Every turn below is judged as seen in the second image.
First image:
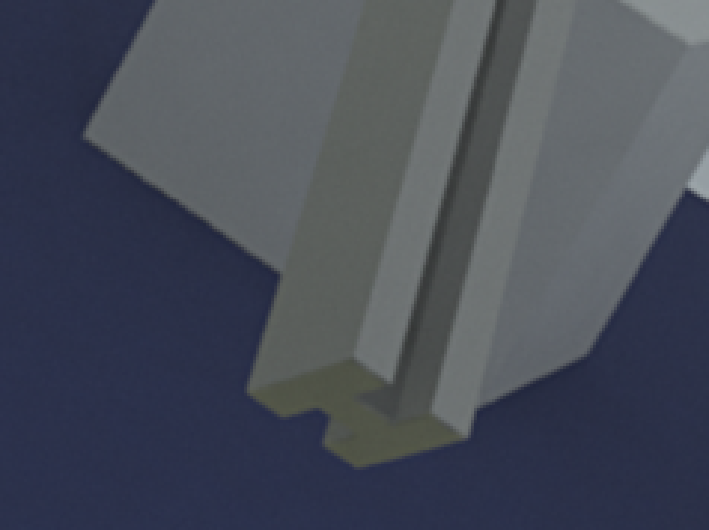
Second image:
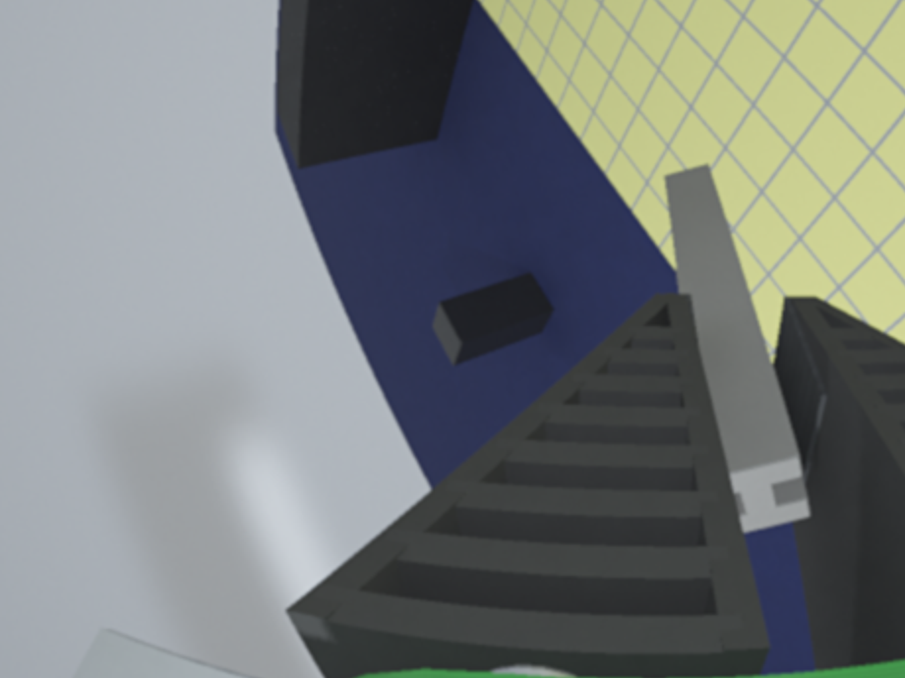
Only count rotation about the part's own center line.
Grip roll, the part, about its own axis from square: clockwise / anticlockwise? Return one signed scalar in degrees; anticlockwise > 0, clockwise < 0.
18

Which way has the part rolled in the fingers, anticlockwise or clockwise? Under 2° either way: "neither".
anticlockwise

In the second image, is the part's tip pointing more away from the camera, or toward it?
away
